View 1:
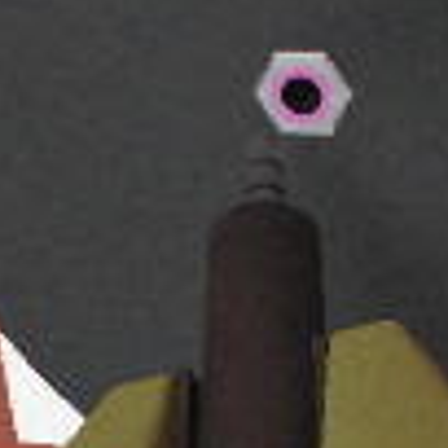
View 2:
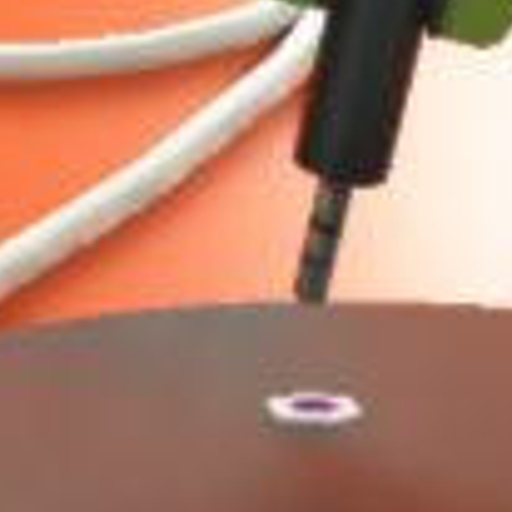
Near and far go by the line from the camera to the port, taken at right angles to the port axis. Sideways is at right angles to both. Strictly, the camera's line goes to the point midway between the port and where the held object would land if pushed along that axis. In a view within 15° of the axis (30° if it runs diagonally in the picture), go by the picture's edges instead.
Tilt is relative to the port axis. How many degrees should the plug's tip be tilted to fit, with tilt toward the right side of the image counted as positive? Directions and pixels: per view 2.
10°
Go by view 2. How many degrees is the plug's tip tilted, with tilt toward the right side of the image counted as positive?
-10°
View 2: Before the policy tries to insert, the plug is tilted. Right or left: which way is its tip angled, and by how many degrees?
Left, 10 degrees
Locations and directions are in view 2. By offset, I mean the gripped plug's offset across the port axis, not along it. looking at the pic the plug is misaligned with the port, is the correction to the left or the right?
to the right
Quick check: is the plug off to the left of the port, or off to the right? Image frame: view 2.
It's off to the left.
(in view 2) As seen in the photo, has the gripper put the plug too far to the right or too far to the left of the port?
It has put it too far to the left.
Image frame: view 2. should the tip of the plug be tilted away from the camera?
no
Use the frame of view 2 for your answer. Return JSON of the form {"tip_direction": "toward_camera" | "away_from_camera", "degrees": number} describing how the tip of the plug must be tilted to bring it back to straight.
{"tip_direction": "toward_camera", "degrees": 13}
